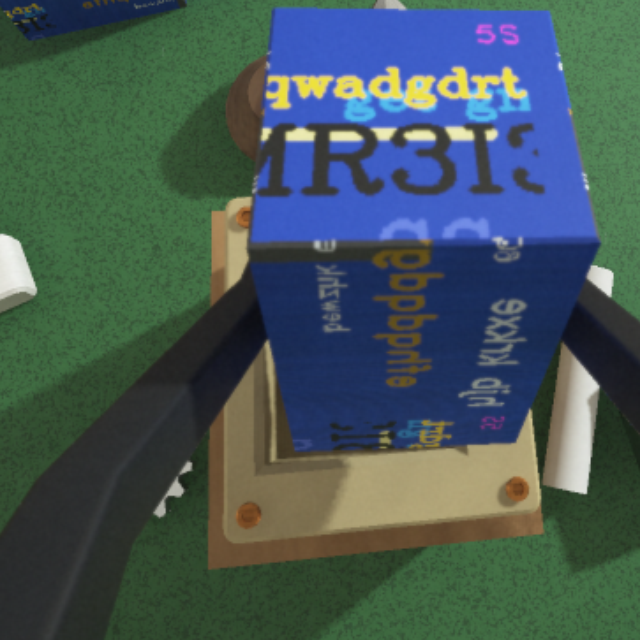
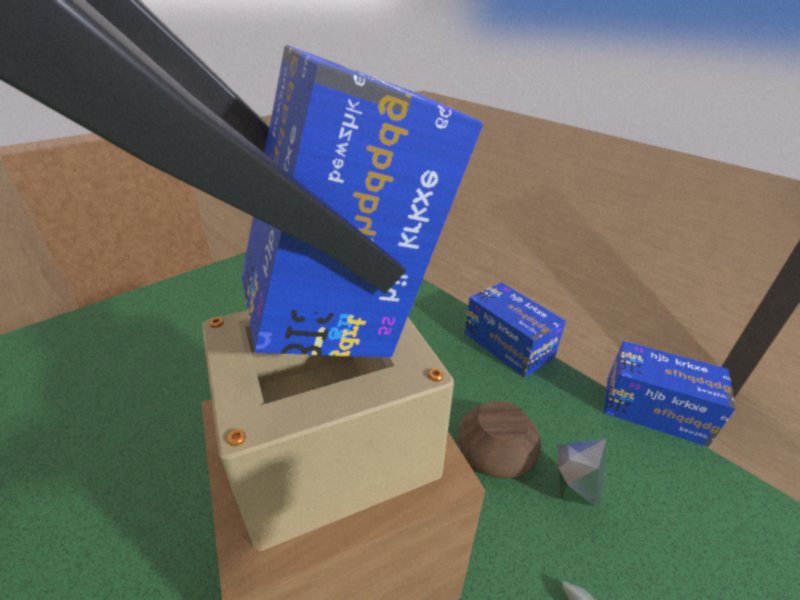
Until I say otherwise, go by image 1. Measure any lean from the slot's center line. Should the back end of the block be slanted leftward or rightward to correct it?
It should be slanted rightward.
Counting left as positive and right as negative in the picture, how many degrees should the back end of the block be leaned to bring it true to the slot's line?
-2°
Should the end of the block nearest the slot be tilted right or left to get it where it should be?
left
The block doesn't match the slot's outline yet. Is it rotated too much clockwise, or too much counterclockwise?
It's rotated too much clockwise.
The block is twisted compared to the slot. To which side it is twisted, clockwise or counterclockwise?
Clockwise
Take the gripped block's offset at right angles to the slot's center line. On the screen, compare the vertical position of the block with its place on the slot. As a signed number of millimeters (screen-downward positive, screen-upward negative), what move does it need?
+1 mm
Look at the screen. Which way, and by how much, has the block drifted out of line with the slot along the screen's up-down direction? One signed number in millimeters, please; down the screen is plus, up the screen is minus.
-1 mm
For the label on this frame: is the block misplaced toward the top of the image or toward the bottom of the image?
Top
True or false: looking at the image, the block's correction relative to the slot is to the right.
False
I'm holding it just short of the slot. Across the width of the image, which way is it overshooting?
To the right.
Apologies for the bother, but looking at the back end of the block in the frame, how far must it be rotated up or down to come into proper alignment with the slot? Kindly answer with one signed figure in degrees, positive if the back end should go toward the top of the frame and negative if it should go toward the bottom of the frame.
-19°
